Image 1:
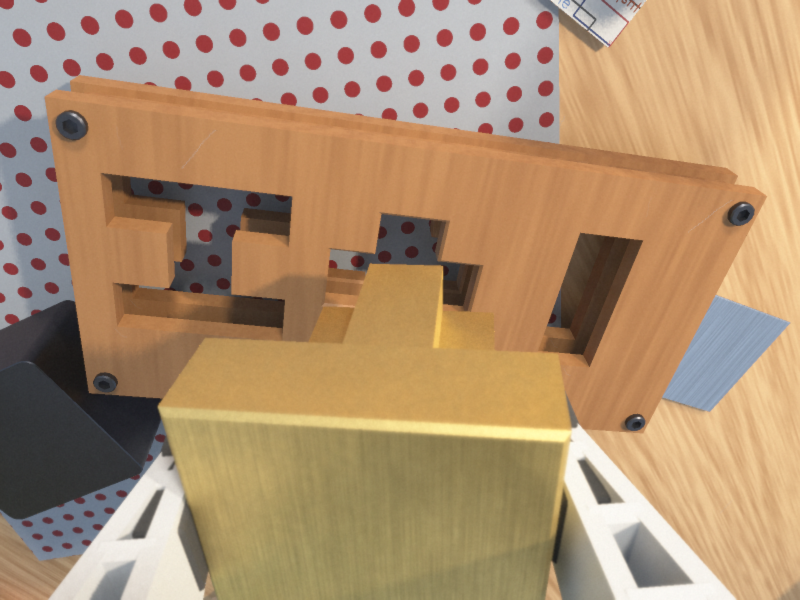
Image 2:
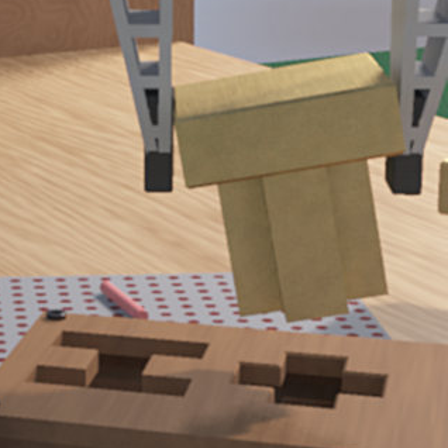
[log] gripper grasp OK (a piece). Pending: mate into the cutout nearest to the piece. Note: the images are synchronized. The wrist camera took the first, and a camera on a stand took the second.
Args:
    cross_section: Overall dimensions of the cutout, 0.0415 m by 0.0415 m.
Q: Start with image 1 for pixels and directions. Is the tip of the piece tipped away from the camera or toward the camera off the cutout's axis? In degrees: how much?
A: away, 3°

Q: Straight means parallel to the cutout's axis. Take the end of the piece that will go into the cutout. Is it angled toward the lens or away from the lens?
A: Away from the lens

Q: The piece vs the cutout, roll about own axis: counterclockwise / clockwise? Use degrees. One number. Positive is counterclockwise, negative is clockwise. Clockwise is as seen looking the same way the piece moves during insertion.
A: 11

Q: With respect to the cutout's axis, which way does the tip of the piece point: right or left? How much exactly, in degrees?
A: right, 10°

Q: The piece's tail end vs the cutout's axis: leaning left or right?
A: left
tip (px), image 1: (408, 338)
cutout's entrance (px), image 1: (401, 286)
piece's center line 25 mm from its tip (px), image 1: (395, 405)
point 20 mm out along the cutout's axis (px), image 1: (406, 327)
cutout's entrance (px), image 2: (308, 378)
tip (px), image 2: (311, 297)
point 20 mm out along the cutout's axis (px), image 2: (310, 312)
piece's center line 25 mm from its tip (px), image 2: (297, 212)
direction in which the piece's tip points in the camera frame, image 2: [0.19, 0.97, 0.16]
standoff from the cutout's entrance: 24.3 mm
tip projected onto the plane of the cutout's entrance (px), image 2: (308, 379)
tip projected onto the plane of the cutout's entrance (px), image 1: (401, 286)

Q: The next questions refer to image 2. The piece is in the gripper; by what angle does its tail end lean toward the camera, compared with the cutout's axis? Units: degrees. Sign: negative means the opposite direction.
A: -1
